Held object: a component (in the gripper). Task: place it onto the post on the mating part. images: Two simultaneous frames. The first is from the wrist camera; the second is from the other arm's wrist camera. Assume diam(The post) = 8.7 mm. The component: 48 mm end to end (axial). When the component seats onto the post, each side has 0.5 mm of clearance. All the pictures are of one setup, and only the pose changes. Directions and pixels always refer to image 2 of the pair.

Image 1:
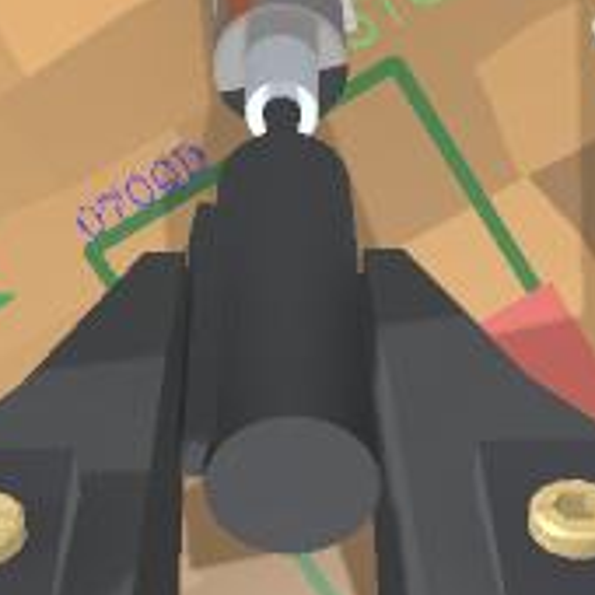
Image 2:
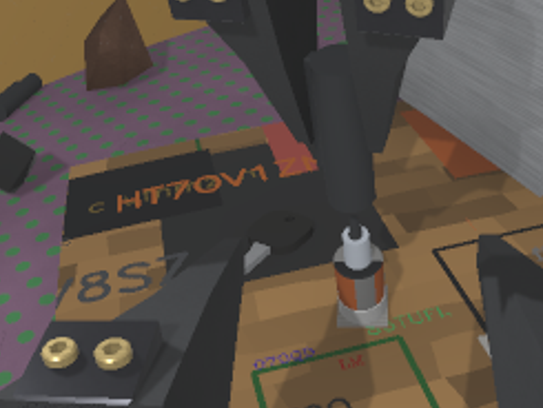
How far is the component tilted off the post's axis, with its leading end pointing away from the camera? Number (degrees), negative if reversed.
0

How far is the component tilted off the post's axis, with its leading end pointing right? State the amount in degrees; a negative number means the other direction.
0

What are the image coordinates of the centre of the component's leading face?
(351, 195)

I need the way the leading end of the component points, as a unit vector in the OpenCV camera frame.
[0.05, 0.61, 0.79]

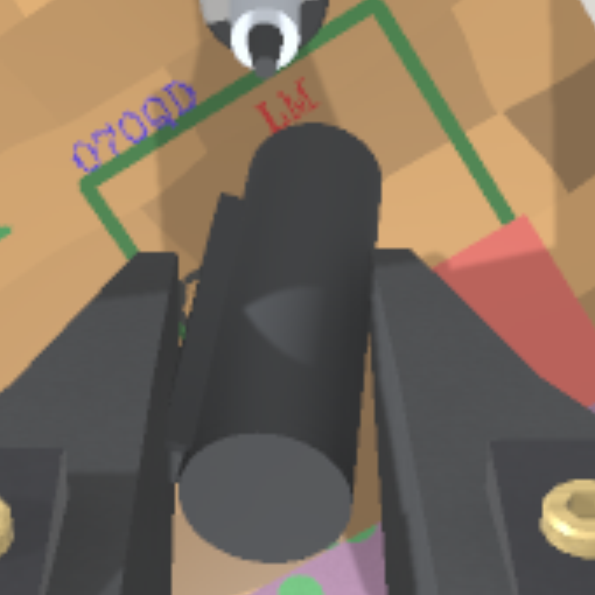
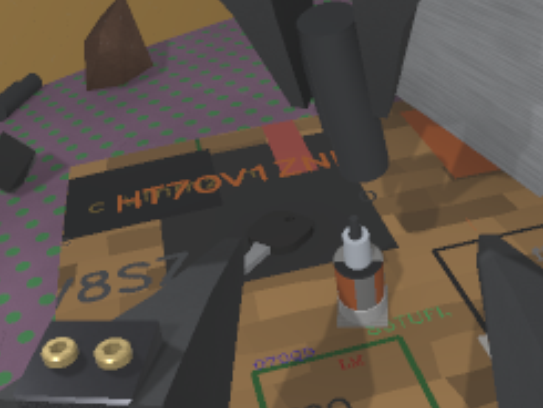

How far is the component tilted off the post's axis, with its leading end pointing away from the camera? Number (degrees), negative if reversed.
1

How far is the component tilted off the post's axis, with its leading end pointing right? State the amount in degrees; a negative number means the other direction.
7

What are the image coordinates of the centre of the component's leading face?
(364, 165)

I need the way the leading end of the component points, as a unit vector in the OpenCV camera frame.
[0.17, 0.58, 0.80]

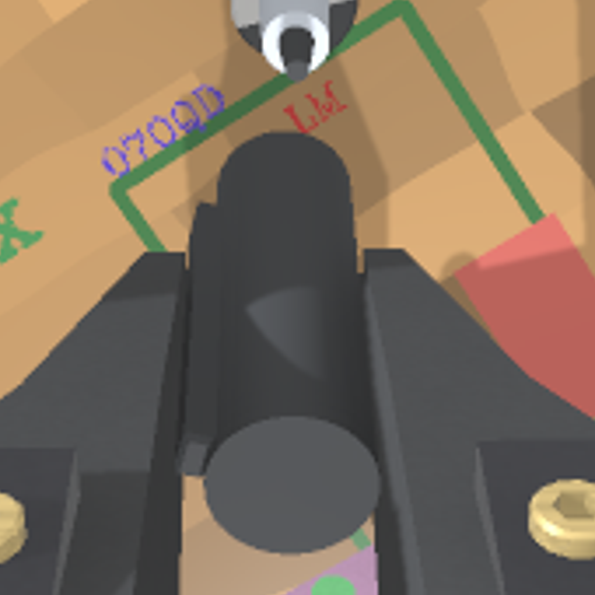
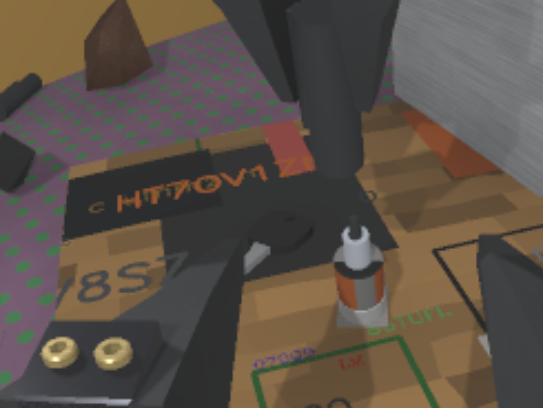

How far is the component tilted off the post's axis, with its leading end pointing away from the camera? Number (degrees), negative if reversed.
0

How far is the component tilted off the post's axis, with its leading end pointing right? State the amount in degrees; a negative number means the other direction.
0

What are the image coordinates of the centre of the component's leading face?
(339, 161)

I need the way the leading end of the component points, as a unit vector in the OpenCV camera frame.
[0.05, 0.61, 0.79]

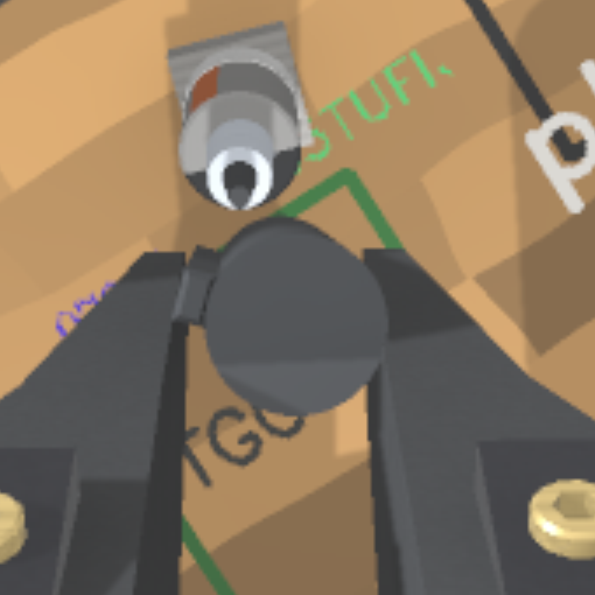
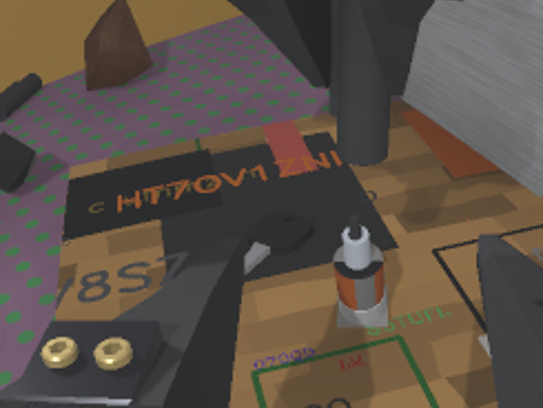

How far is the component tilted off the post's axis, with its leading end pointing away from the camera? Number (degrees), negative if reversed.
-15

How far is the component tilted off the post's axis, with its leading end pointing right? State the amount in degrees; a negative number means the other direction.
-6

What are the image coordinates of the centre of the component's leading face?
(362, 154)

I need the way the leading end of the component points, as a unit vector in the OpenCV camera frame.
[-0.03, 0.80, 0.60]
